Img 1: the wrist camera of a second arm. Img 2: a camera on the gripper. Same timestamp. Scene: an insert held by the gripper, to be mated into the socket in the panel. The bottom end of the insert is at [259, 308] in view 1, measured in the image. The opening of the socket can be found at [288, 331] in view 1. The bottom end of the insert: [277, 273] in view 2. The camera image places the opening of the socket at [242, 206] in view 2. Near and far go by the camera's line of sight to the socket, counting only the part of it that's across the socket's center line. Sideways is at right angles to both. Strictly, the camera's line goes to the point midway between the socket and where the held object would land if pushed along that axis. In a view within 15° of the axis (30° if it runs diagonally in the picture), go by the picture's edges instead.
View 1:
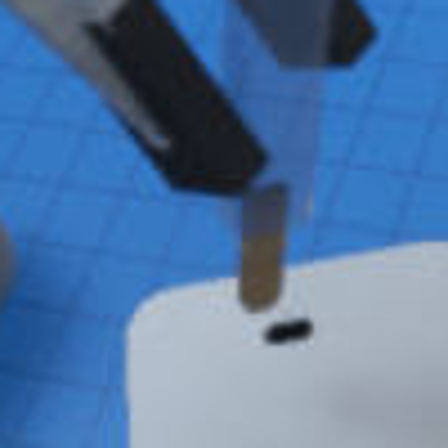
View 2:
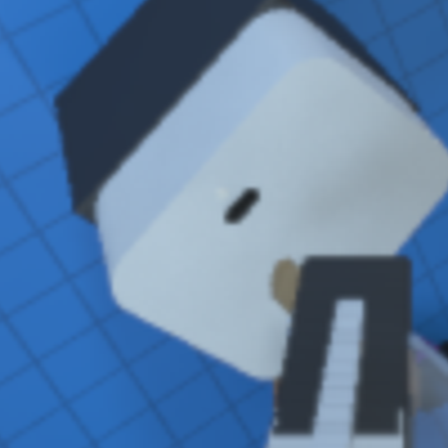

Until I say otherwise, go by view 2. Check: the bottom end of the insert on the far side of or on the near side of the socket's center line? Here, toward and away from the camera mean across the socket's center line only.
far side

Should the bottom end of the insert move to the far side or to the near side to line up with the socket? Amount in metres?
0.005 m to the near side

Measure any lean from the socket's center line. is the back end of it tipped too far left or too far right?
right

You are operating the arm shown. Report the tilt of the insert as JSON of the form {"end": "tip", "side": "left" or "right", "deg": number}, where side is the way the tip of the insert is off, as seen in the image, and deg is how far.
{"end": "tip", "side": "left", "deg": 9.5}

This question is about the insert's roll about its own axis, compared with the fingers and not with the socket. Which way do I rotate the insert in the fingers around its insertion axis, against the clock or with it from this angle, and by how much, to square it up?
Against the clock, 30.7°

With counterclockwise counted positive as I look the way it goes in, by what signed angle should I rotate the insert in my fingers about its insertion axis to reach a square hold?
30.7°

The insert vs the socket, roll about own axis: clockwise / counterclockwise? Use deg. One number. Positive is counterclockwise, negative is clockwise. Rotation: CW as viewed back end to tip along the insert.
18.7

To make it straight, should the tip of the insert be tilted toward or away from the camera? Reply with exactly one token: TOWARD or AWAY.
TOWARD

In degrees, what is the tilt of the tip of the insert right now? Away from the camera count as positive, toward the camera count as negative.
+14.3°

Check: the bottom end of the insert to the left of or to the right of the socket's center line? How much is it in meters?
0.001 m right
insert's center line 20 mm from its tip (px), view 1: [265, 194]
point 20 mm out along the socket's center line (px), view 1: [257, 248]
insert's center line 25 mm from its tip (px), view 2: [340, 334]
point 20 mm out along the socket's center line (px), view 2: [276, 280]
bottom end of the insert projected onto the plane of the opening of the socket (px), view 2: [254, 225]
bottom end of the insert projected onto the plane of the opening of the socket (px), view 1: [280, 360]

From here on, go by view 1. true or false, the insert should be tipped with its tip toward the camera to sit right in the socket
false

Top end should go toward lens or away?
toward
